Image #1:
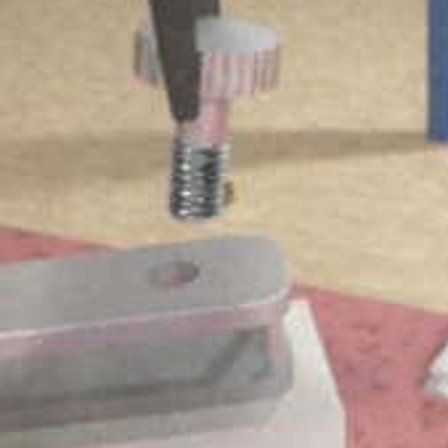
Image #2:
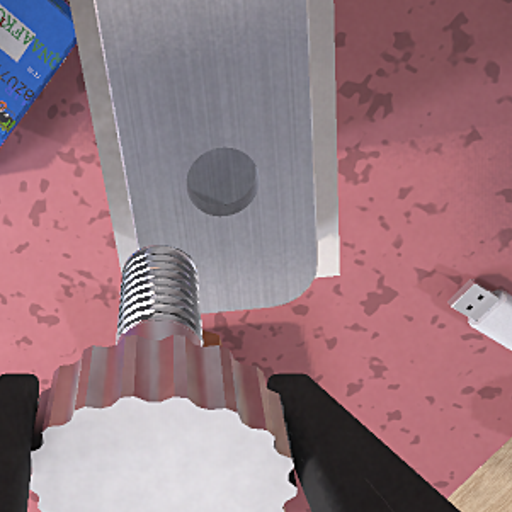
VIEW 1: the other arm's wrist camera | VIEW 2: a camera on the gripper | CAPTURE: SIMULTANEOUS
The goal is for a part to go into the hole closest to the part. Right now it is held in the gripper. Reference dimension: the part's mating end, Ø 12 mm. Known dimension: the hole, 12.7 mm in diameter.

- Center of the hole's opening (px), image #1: (171, 274)
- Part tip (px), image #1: (193, 212)
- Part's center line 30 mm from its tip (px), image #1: (205, 75)
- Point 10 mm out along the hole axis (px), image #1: (167, 236)
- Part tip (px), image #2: (159, 274)
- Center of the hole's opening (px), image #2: (222, 182)
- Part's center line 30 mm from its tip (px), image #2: (158, 424)
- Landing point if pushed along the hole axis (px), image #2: (164, 224)
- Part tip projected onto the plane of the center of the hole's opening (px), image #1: (203, 296)
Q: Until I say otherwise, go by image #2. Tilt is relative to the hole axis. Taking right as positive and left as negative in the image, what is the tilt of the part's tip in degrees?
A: -2°
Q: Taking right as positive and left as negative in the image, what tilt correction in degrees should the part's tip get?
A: 2°
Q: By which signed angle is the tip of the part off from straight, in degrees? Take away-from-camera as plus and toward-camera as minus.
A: -10°
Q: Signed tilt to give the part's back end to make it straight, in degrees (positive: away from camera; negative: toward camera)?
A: -10°
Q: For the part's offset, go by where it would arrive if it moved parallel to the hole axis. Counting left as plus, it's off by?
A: 10 mm
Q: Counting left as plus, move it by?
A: -10 mm
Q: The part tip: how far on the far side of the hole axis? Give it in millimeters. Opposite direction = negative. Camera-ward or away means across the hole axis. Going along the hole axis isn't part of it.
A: 8
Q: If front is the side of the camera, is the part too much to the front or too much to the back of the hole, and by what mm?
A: Too much to the back, 8 mm.
